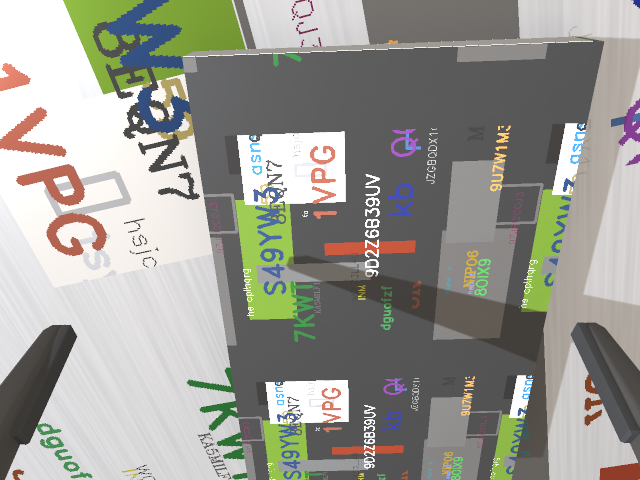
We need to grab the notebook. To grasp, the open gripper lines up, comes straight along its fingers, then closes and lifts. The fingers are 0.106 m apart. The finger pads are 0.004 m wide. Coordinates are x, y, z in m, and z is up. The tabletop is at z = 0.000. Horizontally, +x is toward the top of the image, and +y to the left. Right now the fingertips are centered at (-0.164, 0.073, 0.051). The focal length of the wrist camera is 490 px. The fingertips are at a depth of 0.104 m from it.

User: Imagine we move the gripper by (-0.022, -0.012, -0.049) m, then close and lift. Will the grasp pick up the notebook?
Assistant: No.

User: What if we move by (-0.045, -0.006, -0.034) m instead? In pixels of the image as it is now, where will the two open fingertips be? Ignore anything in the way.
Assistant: (174, 376) and (509, 374)

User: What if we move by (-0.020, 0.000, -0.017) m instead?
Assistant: (121, 351) and (524, 350)

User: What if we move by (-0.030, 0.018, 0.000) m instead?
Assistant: (28, 429) and (467, 428)
